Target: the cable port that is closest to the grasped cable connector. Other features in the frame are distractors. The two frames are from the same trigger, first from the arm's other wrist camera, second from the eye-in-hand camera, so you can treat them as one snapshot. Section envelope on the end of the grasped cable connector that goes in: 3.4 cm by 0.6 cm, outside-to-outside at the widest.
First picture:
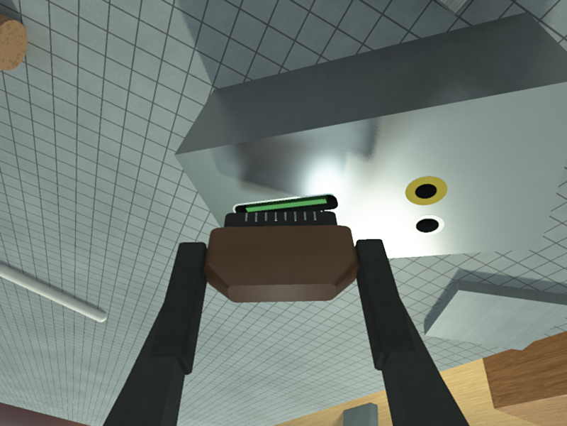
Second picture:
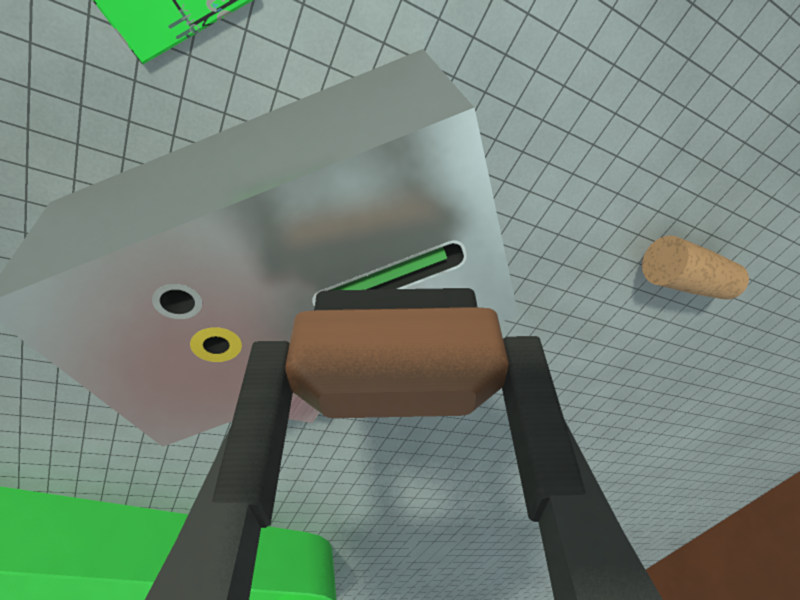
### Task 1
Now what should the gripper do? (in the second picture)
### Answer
Swing the grasped cable connector's rear end 10° to the right, pivoting on its leading end. Twist it 17° anticlockwise, as seen from its rear end. Shift the grasped cable connector 1.0 mm toward the viewer. Then slide it straight in.
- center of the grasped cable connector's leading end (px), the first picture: (280,218)
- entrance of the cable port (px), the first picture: (284,207)
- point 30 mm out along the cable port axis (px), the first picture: (267,288)
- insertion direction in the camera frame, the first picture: [0.15, -0.72, 0.68]
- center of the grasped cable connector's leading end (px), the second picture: (395,298)
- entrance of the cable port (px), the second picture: (389,279)
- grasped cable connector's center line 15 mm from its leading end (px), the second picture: (396,352)
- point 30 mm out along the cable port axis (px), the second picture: (419,382)
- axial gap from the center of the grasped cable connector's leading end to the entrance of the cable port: 5.7 mm
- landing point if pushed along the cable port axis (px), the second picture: (391,282)
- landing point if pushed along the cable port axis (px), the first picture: (283,205)

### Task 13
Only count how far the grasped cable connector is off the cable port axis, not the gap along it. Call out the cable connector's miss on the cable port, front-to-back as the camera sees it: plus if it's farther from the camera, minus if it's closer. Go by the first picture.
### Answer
-0.9 mm

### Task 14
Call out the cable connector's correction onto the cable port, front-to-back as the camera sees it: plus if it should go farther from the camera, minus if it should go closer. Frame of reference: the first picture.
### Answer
+0.9 mm
